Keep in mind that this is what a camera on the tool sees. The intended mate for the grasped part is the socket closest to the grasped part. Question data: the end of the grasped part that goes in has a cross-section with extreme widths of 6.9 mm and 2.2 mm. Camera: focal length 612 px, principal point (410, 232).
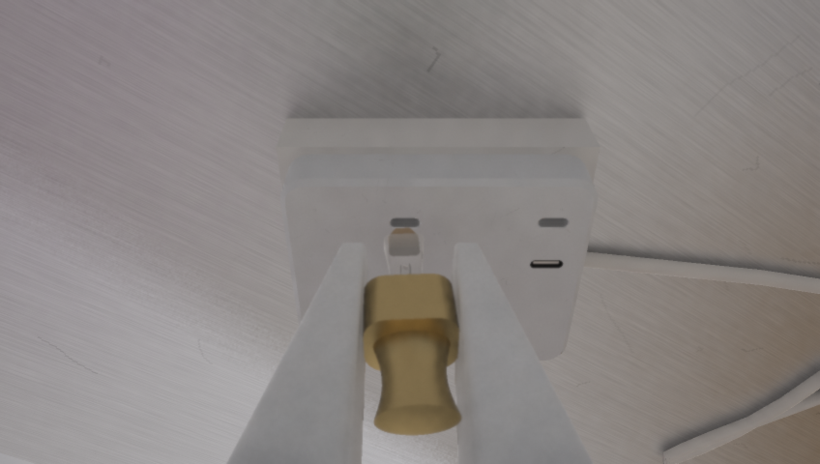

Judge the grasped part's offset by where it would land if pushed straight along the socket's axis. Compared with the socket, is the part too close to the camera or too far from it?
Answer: Too close
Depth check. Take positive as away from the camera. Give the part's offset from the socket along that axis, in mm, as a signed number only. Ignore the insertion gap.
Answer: -3.5
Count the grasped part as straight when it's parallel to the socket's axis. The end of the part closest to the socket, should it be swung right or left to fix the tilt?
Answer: It should be swung right.
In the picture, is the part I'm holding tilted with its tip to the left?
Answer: Yes
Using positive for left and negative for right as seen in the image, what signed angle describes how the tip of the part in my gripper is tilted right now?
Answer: 3.2°
